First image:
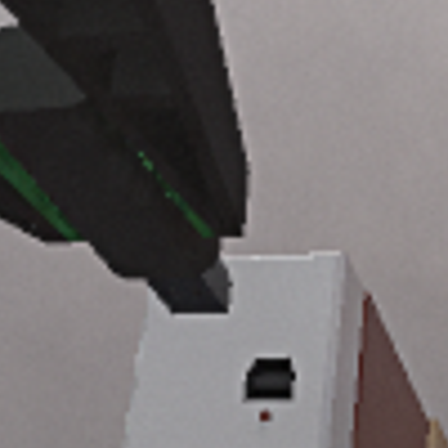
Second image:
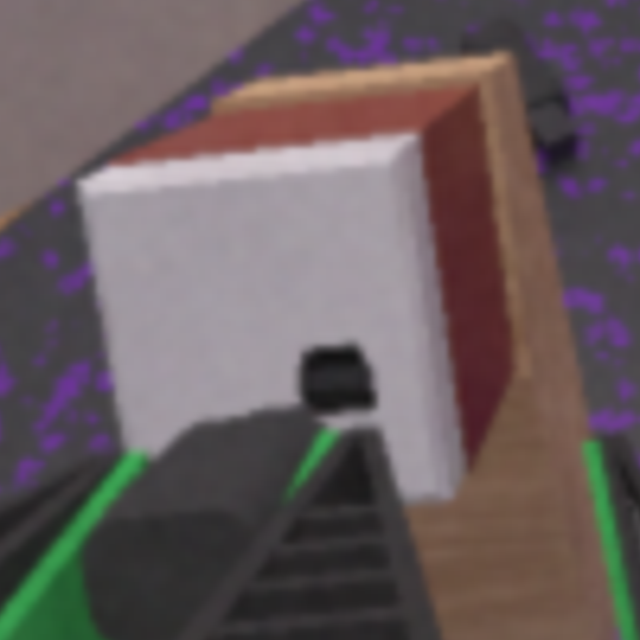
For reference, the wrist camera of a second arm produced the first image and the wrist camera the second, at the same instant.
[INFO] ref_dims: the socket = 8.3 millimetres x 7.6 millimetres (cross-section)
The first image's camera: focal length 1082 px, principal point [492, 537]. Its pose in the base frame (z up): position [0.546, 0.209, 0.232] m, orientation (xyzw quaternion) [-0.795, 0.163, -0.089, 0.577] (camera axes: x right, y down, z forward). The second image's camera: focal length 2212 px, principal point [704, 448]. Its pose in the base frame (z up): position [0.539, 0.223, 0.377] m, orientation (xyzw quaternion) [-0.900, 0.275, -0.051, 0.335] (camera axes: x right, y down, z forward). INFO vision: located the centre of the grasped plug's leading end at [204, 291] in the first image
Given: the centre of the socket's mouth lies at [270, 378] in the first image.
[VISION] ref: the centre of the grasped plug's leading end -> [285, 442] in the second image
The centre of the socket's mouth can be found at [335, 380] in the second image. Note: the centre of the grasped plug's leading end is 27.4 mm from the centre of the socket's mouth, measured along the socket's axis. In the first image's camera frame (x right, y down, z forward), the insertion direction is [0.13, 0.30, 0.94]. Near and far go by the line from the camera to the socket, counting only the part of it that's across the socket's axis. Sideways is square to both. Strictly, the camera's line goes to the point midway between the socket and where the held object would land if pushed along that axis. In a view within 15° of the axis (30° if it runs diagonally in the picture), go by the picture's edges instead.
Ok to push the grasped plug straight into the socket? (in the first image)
Yes. It's lined up and straight, so push it straight in.
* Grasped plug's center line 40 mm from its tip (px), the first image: [54, 88]
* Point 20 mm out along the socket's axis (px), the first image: [224, 317]
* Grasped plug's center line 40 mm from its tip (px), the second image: [185, 567]
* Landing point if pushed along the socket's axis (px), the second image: [335, 380]
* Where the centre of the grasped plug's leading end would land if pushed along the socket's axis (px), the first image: [269, 379]
